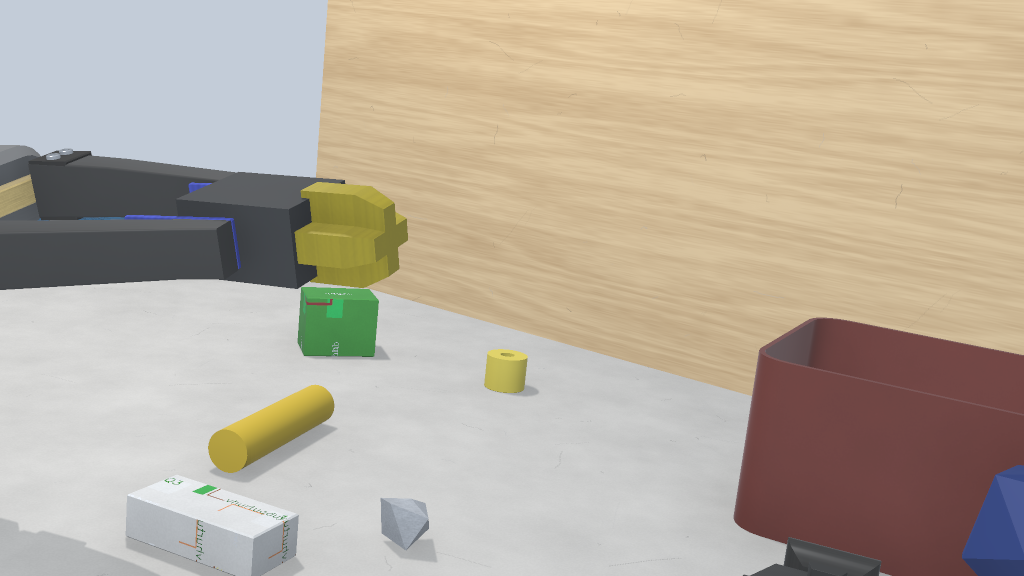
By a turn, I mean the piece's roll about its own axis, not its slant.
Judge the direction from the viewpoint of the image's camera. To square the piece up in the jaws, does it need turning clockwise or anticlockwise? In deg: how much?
0 degrees
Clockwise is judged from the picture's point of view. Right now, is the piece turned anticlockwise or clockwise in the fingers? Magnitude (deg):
0 degrees
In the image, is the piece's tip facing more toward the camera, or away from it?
Toward
